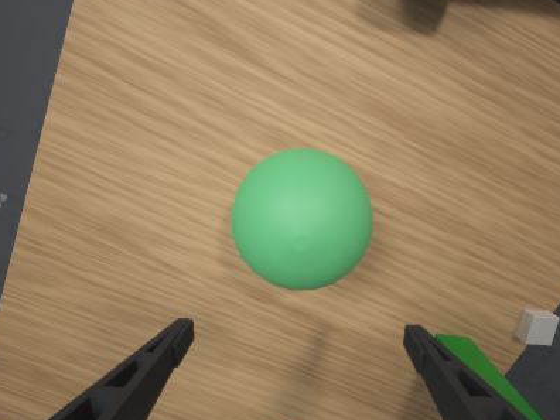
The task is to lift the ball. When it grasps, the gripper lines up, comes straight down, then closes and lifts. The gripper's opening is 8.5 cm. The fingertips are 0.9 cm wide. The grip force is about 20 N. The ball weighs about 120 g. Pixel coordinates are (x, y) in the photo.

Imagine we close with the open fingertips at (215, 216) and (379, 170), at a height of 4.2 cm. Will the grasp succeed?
Yes.
